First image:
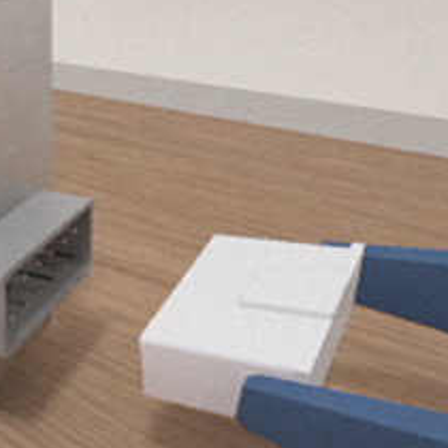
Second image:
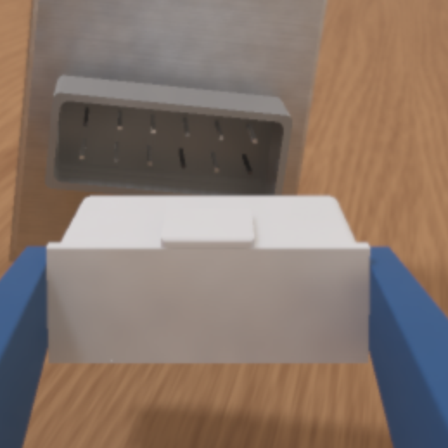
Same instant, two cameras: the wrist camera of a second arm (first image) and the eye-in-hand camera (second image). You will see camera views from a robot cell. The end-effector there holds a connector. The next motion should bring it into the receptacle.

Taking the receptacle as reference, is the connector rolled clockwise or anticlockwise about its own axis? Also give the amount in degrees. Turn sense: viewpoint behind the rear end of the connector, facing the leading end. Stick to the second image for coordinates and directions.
anticlockwise, 7 degrees

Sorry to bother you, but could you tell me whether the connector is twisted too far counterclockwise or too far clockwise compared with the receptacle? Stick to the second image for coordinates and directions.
Counterclockwise

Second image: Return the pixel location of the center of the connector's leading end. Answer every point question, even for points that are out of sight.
(209, 242)

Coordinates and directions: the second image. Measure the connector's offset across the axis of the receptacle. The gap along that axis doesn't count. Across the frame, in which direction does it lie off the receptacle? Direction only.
right

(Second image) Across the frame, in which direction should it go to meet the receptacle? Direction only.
left

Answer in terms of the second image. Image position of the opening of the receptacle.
(169, 151)

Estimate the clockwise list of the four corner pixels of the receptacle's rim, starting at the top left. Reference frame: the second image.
(60, 100), (285, 122), (273, 201), (52, 181)

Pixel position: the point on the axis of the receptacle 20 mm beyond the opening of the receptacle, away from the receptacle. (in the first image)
(147, 293)

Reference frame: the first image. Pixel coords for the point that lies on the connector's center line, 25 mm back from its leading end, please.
(313, 333)

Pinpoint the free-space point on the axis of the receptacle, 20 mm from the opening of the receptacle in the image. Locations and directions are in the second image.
(174, 191)

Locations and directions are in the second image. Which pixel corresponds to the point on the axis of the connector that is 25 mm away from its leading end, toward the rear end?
(208, 296)

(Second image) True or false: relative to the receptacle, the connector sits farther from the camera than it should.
True

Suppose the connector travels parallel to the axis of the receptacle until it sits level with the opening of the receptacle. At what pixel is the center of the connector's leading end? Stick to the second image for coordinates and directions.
(198, 185)

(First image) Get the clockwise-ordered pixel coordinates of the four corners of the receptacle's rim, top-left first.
(4, 280), (91, 205), (88, 267), (8, 352)

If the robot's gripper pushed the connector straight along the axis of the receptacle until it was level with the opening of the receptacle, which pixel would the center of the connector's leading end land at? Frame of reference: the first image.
(64, 286)

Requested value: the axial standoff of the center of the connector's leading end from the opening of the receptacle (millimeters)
25.8 mm

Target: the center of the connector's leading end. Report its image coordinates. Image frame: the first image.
(181, 311)

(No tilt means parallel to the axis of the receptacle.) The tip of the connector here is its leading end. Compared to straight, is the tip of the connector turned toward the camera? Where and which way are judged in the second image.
No

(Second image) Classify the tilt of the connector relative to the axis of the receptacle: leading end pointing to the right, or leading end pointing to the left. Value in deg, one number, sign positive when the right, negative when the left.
4

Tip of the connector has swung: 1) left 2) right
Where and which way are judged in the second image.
2

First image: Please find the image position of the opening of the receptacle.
(52, 273)
